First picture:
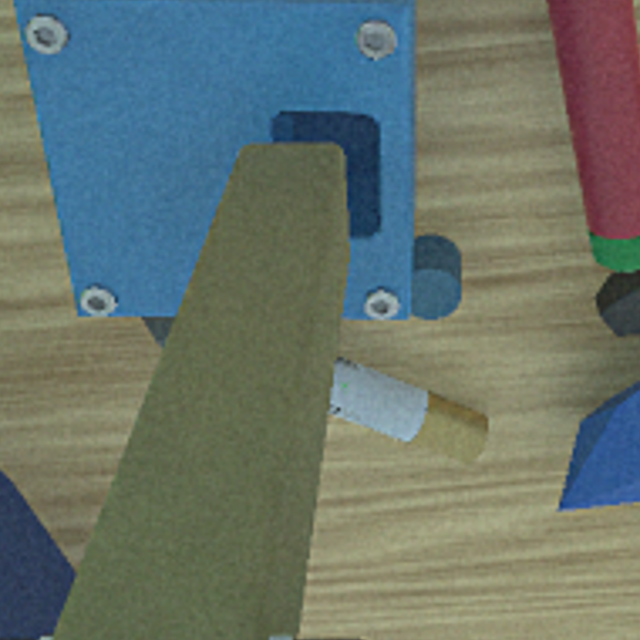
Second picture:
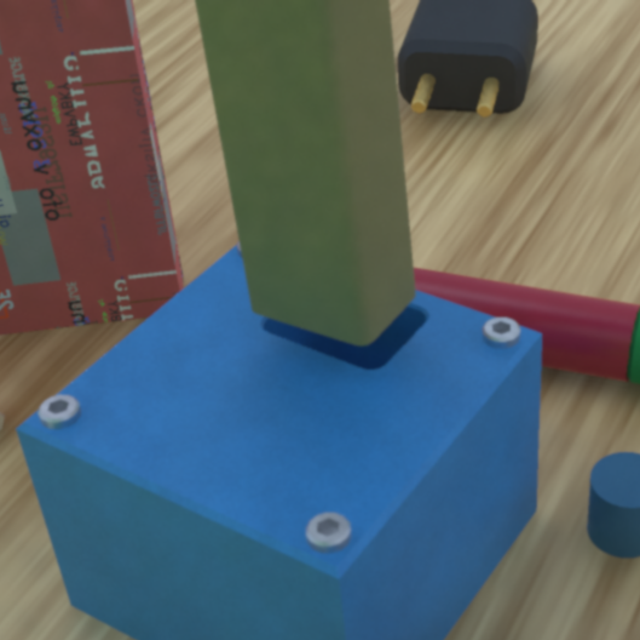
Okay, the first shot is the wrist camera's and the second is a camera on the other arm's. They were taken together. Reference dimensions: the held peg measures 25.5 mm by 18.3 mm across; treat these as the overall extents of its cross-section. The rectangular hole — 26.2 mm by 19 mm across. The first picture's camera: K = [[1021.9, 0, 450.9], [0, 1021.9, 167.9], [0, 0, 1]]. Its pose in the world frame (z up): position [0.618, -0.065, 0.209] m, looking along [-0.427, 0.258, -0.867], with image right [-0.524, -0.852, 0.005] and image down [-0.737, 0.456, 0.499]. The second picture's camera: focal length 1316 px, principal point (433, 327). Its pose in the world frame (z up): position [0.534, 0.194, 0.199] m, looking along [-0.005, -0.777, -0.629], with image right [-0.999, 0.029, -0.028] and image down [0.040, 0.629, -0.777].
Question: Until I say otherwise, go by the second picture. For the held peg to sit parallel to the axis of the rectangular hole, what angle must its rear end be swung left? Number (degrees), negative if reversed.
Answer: -2
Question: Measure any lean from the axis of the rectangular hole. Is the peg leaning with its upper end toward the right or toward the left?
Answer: Its upper end is leaning toward the left.
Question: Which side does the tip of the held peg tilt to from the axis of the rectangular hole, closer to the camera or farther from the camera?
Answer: Closer
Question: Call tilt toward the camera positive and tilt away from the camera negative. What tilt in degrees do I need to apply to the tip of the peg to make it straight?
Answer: -2°
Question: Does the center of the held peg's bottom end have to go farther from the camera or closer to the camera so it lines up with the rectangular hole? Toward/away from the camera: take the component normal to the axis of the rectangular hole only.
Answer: Farther
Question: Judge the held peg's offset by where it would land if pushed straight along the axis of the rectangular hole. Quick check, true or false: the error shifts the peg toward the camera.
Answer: True
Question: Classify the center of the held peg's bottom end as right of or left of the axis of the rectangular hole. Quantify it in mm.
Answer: Left, 2 mm
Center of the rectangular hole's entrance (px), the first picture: (326, 178)
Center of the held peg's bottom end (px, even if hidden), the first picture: (296, 205)
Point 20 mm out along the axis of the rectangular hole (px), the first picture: (314, 239)
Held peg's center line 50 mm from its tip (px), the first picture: (251, 388)
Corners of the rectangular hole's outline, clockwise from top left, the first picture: (269, 113), (377, 115), (380, 238), (279, 237)
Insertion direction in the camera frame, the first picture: [0.00, -0.50, 0.87]
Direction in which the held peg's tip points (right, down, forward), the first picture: [-0.02, -0.46, 0.89]
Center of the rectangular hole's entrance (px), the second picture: (344, 319)
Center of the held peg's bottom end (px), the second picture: (334, 305)
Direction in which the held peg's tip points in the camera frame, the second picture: [0.06, 0.80, 0.60]
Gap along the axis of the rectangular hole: 7 mm
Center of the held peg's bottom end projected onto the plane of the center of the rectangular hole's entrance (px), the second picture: (337, 336)
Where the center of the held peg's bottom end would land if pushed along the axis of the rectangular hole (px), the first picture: (301, 185)
